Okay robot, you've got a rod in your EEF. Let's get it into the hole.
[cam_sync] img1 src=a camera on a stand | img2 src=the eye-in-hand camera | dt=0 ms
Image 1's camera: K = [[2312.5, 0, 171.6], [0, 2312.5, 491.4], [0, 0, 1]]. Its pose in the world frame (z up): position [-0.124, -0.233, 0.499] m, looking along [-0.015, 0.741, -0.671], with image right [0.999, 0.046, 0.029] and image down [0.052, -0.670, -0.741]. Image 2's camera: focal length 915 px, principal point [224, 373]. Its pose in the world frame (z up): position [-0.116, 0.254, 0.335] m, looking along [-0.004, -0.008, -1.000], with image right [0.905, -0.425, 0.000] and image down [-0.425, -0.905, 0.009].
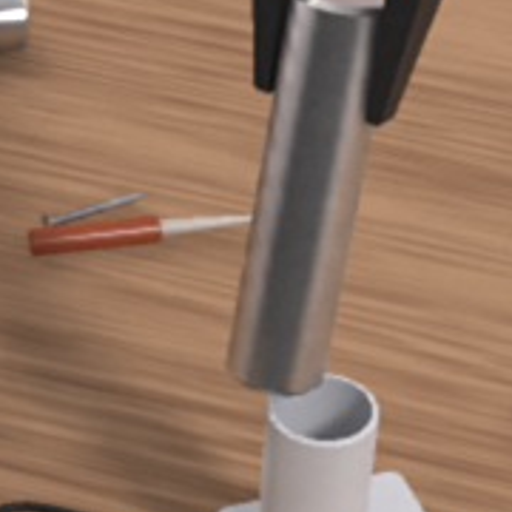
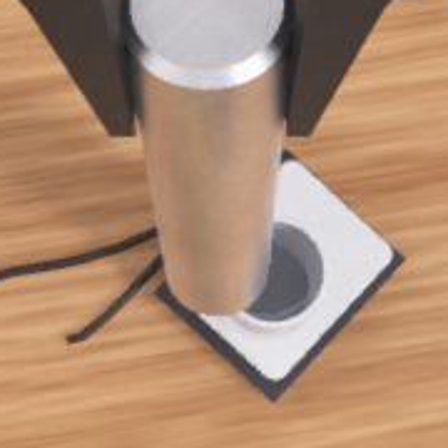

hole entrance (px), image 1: [322, 407]
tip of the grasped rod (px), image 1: [273, 377]
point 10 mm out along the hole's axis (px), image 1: [325, 380]
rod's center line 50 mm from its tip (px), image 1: [304, 213]
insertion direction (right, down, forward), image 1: [-0.03, 0.74, 0.67]
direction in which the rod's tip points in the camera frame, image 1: [-0.15, 0.88, 0.46]
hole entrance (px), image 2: [273, 271]
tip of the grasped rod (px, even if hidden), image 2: [217, 270]
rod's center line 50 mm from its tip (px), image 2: [213, 186]
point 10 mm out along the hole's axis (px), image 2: [275, 267]
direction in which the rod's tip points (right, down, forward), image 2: [0.01, 0.27, 0.96]
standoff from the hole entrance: 4.9 mm
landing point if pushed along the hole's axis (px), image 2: [217, 272]
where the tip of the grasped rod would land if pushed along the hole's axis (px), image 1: [272, 390]

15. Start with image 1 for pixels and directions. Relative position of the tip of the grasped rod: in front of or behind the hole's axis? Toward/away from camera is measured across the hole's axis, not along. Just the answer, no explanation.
behind

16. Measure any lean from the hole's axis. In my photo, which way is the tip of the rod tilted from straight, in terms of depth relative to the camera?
Toward the camera

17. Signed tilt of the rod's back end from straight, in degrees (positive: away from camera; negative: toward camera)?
+15°

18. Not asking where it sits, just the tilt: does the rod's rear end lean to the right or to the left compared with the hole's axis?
right

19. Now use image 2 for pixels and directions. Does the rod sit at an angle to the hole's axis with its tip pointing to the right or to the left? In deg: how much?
0°

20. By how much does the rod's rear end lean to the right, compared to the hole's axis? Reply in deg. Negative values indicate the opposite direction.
0

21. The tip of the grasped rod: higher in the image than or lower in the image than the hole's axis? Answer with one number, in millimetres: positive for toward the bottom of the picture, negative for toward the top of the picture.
0.2
